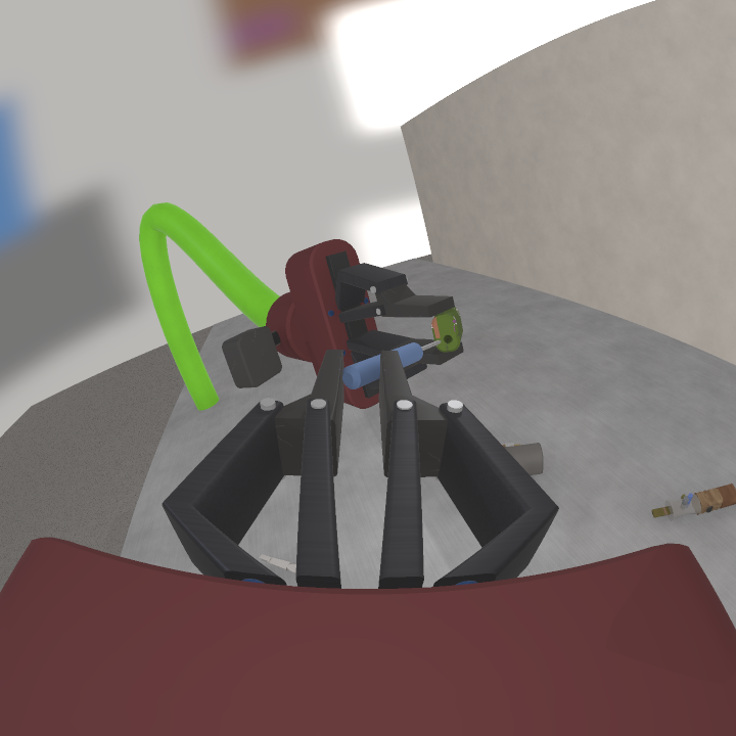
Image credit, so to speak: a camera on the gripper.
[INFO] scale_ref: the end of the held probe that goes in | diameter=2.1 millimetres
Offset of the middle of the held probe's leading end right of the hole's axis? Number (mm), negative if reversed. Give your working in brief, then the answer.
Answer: Tip at [441, 341], hole at [448, 339]
Gap along the axis ≈ 11.5 mm
Pushed straight in, it lands at [443, 335]
Its miss has a component of 5.7 px left
Scale that way ≈ 1.71 px/mm
Offset = 5.7 / 1.71 = 3.3 mm
Answer: -3.3
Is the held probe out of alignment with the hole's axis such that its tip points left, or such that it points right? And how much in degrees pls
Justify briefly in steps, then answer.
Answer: Tip at [441, 341]
50 mm back along its center line: [391, 361]
If it were straight, that would be at [426, 376]
The difference has a component of 38.4 px left
At about 2.29 px/mm, that's 38.4 / 2.29 = 16.8 mm
Its rear end leans asin(16.8 / 50) = 20° that way, so its tip points right
Answer: right, 20°
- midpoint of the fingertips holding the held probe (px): [361, 375]
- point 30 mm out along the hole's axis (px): [441, 357]
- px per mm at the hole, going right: 1.7
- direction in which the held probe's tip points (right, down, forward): [0.60, -0.24, 0.76]
